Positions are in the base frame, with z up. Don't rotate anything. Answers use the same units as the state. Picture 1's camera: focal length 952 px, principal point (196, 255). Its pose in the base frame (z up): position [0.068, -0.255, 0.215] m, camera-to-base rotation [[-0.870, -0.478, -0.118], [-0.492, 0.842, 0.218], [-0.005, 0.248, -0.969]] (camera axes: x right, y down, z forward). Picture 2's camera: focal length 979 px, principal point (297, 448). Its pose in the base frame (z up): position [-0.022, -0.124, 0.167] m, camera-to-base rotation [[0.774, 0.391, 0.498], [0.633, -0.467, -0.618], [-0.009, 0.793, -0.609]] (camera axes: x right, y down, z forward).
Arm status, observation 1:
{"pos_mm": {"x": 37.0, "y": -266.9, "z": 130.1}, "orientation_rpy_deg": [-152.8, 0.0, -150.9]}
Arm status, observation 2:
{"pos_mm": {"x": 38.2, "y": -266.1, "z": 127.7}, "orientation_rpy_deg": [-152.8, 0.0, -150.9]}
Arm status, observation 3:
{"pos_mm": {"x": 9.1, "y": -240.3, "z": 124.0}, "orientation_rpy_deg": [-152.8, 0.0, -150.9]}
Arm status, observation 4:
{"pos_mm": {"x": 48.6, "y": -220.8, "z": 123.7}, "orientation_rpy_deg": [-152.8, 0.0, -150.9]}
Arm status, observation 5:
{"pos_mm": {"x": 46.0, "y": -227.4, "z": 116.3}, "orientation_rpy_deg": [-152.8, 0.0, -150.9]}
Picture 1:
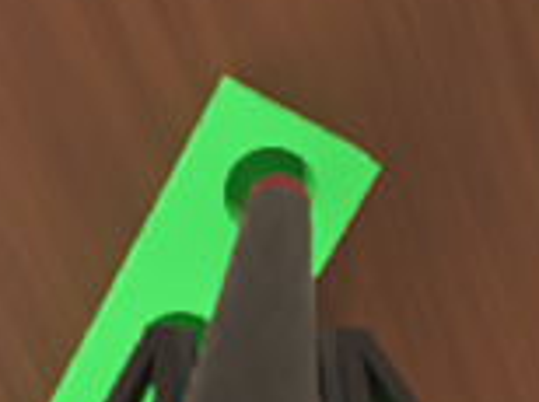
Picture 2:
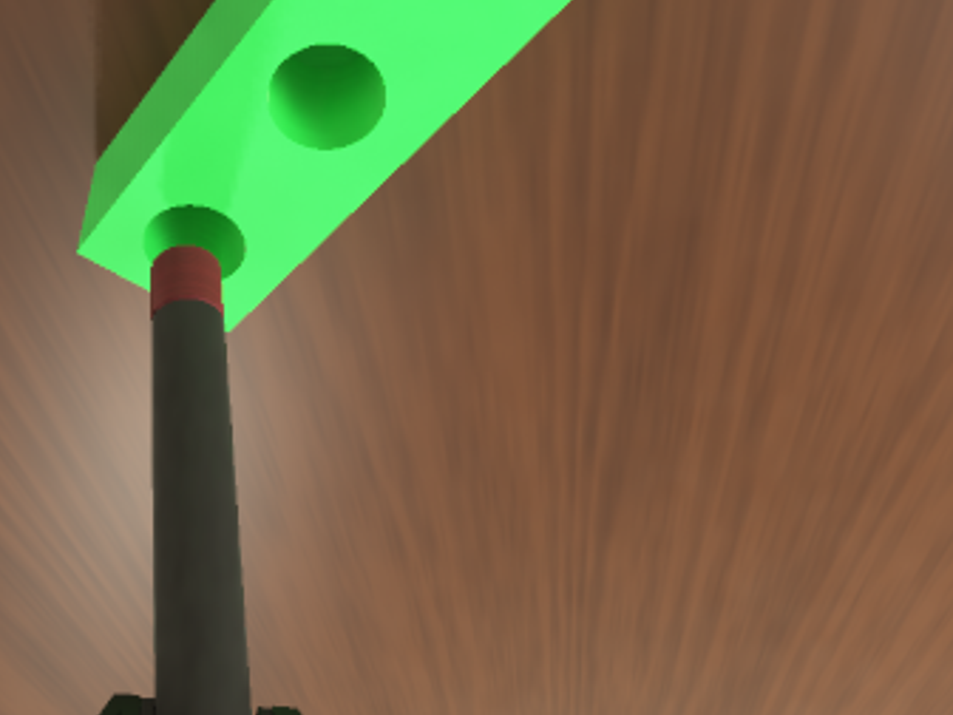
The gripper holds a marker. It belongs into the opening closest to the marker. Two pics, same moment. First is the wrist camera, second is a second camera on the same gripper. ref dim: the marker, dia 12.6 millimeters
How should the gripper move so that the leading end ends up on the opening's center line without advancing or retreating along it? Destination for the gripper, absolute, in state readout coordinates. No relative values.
{"x": 47.5, "y": -227.7, "z": 116.3}
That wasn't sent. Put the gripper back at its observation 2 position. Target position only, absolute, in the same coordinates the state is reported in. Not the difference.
{"x": 38.2, "y": -266.1, "z": 127.7}
